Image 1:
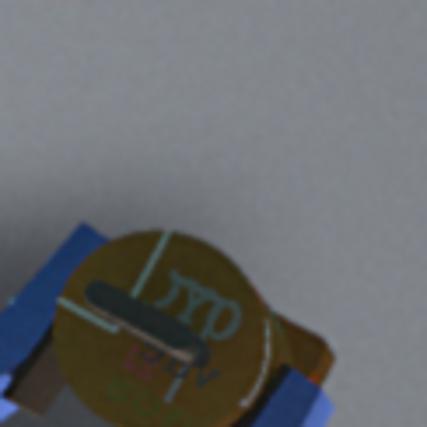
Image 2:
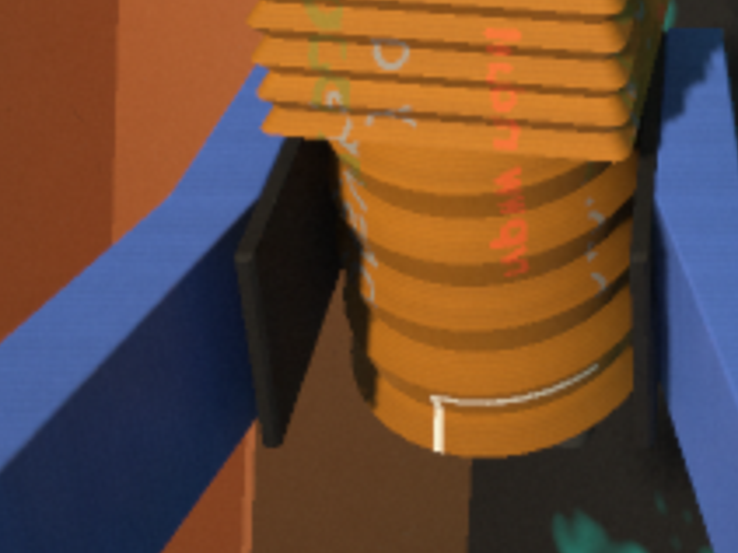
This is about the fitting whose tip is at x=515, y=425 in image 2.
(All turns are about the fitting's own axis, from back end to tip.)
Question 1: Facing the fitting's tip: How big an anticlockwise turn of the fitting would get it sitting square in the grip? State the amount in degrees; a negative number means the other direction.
-7
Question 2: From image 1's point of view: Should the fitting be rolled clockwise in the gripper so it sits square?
Yes
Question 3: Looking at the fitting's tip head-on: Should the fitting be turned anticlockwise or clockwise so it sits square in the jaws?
Clockwise
